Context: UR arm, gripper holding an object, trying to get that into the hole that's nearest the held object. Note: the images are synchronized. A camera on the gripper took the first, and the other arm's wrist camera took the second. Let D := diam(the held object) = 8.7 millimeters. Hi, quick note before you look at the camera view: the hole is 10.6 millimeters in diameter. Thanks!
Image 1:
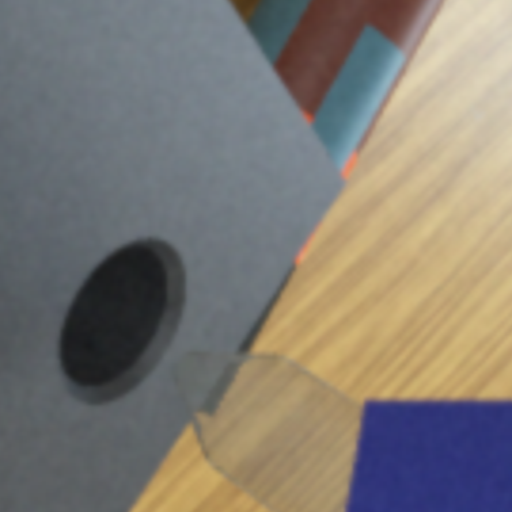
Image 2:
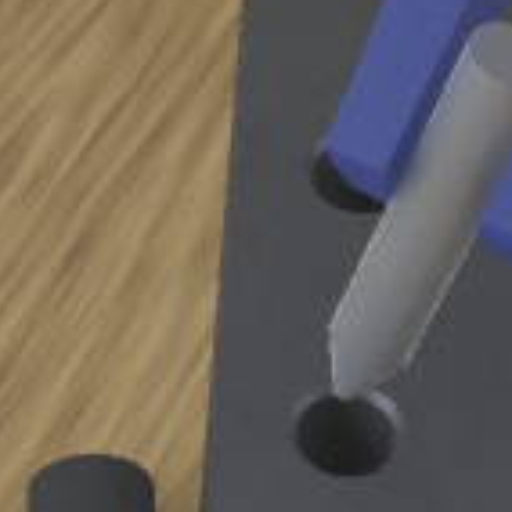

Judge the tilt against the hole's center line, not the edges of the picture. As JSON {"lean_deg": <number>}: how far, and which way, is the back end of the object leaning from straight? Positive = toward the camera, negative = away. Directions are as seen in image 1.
{"lean_deg": 12}
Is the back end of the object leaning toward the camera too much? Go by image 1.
Yes
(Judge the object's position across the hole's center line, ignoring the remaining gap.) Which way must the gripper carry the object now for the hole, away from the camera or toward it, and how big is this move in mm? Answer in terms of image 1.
Toward the camera, 1.0 mm.
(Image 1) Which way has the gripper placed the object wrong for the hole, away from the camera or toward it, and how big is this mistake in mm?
Away from the camera, 1.0 mm.
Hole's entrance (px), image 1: (124, 322)
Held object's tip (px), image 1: (185, 366)
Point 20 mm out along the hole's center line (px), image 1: (353, 444)
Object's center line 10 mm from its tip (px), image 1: (275, 429)
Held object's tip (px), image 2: (343, 393)
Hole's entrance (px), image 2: (347, 429)
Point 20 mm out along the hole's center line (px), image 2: (375, 307)
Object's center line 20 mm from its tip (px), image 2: (414, 254)
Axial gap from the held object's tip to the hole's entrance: 5.4 mm
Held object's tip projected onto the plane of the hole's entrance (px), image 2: (336, 424)
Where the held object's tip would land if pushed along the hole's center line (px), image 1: (127, 335)
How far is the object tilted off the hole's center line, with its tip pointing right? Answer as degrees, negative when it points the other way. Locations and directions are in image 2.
-11
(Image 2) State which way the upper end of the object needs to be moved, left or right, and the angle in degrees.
Left, 11 degrees
